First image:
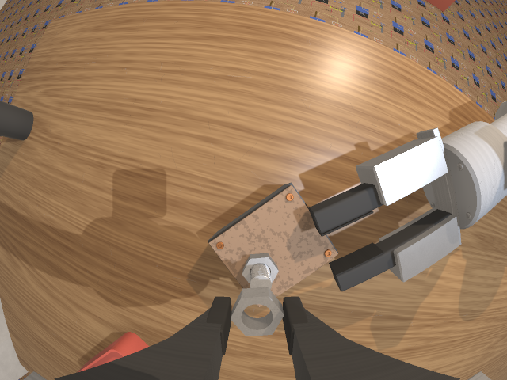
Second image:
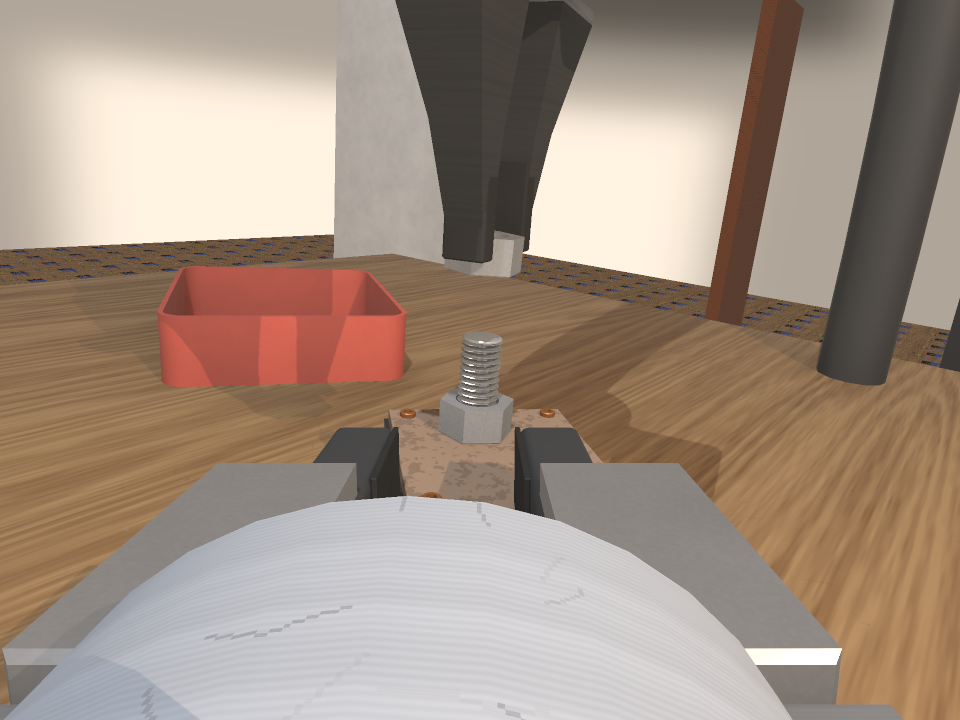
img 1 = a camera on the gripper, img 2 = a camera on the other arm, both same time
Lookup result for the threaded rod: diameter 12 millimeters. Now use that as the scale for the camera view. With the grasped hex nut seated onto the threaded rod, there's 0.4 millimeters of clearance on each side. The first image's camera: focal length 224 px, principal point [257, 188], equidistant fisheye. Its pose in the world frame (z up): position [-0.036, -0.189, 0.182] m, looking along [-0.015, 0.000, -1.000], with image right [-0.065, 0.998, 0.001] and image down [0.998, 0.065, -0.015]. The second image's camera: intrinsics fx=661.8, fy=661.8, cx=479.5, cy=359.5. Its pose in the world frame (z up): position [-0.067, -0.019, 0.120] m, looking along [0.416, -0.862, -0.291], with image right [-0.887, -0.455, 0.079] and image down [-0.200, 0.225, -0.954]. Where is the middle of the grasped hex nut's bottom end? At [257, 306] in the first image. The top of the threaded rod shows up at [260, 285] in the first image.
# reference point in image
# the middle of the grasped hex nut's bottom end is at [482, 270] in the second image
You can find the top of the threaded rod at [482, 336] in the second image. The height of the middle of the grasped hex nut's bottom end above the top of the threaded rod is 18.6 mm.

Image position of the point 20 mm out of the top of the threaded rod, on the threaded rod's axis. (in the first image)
[261, 303]

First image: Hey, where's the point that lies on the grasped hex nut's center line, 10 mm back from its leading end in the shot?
[257, 317]

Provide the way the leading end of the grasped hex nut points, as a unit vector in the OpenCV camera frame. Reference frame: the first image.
[0.00, 0.04, 1.00]

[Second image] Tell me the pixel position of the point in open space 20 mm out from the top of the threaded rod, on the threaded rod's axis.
[488, 267]

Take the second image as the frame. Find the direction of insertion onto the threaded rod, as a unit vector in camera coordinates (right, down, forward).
[-0.08, 0.95, 0.29]

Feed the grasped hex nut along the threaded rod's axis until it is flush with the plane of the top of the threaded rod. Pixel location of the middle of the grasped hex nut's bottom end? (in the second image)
[477, 333]

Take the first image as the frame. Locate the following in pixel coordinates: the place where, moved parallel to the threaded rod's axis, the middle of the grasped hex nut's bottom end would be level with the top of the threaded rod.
[257, 289]

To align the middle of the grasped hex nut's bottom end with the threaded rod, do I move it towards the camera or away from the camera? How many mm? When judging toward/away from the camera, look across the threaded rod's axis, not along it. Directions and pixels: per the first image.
towards, 2 mm

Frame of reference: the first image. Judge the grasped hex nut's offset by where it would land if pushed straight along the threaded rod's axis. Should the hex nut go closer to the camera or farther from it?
Closer

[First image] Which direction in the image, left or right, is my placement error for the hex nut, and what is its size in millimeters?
Left, 2 mm

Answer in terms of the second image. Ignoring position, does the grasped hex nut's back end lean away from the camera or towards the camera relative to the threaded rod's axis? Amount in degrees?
0°

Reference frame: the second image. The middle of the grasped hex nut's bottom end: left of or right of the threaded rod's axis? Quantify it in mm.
left, 2 mm

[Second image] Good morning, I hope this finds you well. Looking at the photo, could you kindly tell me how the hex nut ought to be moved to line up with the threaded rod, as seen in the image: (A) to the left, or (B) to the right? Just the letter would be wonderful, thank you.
B
